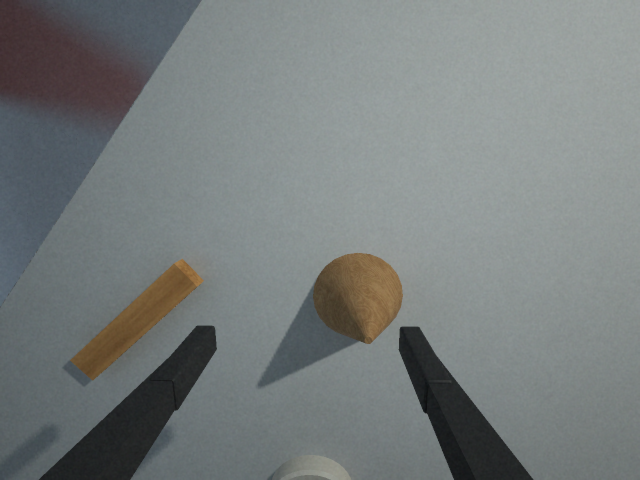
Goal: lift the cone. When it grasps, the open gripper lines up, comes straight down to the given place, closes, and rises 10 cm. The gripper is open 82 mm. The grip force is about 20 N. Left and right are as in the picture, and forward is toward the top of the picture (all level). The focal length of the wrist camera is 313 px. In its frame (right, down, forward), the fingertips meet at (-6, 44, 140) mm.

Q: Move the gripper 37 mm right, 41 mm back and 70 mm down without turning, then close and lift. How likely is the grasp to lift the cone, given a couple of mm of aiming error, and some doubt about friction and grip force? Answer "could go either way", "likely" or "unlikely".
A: could go either way
